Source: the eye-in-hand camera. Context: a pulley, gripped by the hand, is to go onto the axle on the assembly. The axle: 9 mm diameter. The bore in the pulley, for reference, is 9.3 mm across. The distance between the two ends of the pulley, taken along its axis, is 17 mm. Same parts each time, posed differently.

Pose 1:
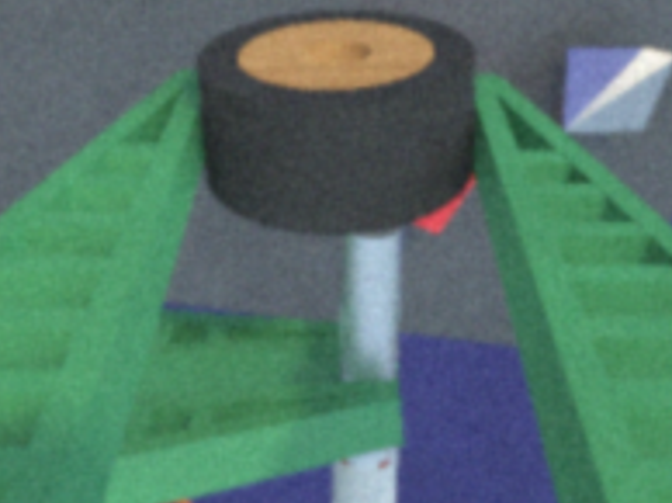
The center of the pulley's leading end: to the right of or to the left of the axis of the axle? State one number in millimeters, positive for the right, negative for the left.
-5

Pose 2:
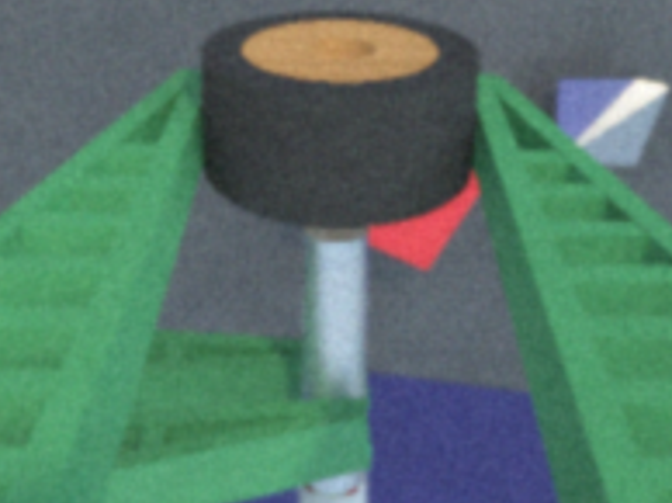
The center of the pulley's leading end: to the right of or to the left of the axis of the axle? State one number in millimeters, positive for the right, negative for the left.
0

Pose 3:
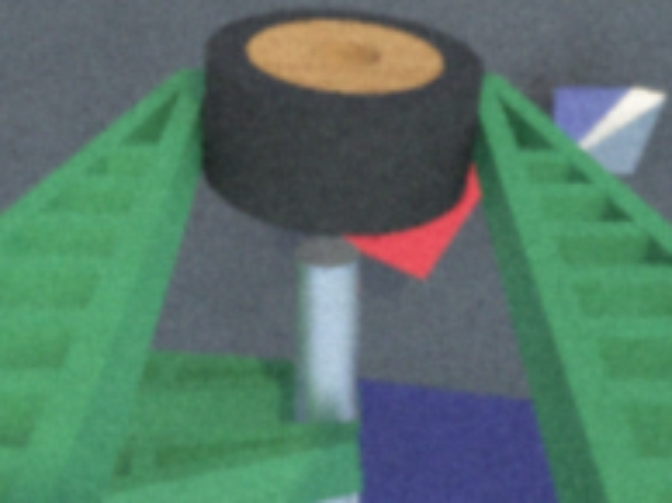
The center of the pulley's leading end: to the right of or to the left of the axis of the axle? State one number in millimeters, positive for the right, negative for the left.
1

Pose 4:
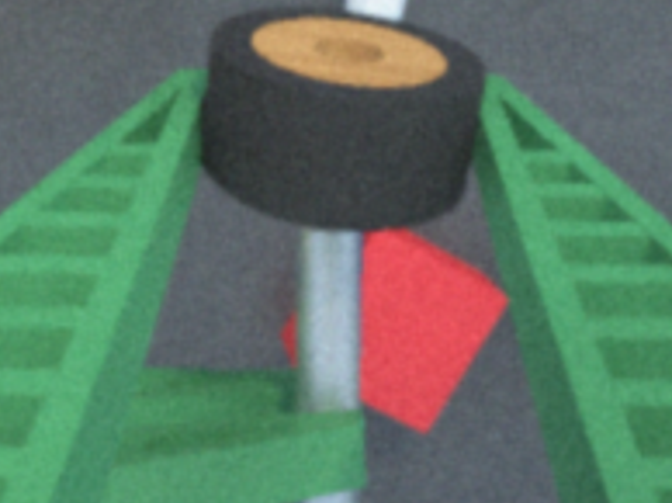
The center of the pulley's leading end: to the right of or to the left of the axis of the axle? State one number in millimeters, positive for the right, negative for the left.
0

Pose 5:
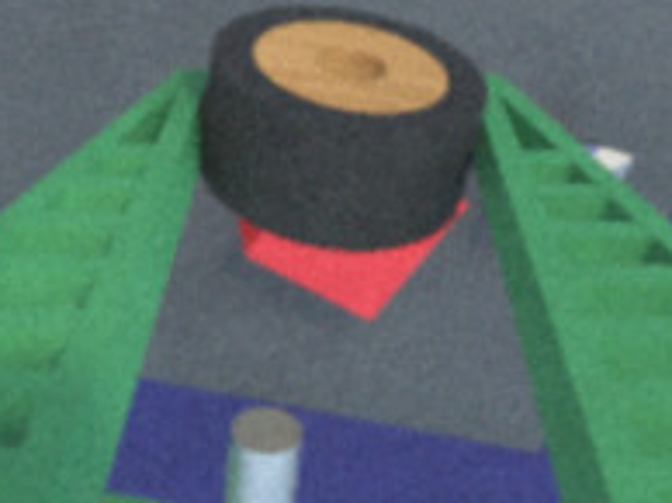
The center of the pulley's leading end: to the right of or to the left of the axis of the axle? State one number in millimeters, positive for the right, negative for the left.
4
